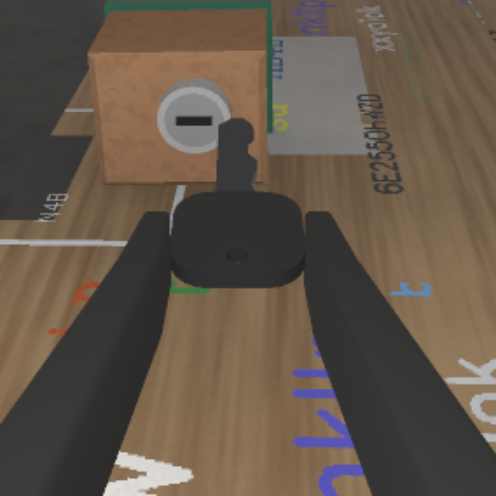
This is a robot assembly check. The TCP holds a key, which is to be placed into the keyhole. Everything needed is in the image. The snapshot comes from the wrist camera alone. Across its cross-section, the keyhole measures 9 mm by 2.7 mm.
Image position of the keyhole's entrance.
(193, 120)
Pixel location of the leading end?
(237, 122)
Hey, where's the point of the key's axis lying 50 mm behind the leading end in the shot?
(237, 266)
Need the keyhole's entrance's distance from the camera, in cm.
20.2 cm
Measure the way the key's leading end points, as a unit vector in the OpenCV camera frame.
[0.00, -0.47, 0.88]
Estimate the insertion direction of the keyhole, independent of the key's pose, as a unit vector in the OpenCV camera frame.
[0.03, -0.40, 0.92]
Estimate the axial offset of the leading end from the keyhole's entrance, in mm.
13.1 mm
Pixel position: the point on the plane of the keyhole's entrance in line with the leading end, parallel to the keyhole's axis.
(239, 98)
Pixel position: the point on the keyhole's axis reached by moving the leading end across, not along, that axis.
(189, 145)
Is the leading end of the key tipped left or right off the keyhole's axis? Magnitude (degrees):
left, 2°
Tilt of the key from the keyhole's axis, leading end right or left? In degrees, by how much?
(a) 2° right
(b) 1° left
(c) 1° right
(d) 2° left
d
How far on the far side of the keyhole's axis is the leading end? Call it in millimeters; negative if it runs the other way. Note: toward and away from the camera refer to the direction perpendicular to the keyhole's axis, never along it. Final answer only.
-7.4
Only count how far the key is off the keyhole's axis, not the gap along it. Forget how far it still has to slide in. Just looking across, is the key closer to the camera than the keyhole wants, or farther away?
closer
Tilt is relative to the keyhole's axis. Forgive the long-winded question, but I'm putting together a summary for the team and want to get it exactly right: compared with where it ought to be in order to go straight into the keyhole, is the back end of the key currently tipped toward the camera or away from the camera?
Away
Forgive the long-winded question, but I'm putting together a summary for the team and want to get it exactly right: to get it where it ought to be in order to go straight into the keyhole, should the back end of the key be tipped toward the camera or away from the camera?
Toward
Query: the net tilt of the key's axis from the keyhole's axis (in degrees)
5°
